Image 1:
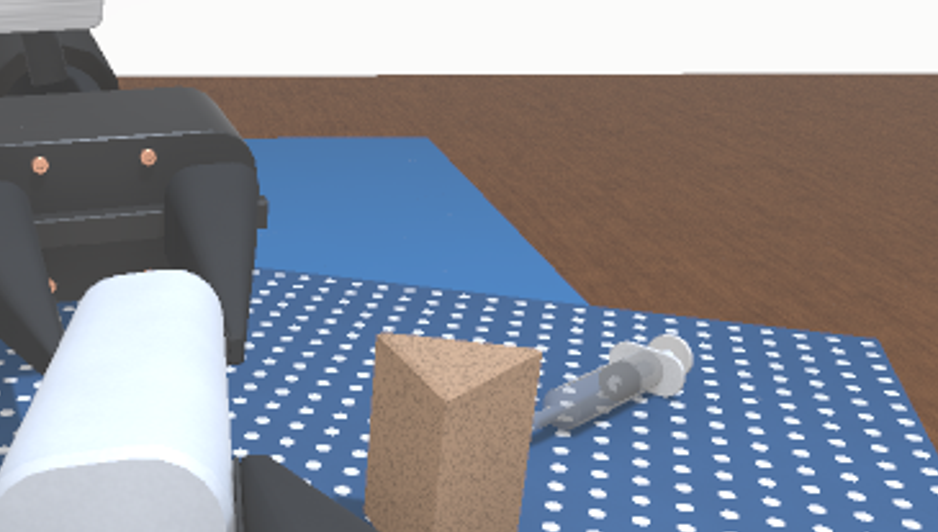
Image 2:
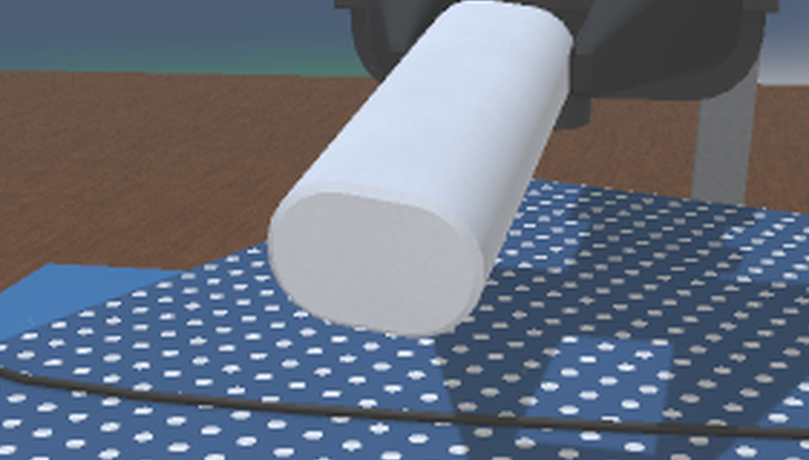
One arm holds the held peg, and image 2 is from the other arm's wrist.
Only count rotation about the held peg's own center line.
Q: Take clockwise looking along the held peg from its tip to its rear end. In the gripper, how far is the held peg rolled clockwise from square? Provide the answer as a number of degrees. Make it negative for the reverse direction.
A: 8

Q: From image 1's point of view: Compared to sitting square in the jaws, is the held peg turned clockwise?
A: no

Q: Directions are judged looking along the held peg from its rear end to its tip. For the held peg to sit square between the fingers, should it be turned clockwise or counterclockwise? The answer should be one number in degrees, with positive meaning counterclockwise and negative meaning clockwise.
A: -8

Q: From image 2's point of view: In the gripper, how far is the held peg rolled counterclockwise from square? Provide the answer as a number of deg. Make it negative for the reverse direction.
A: -8
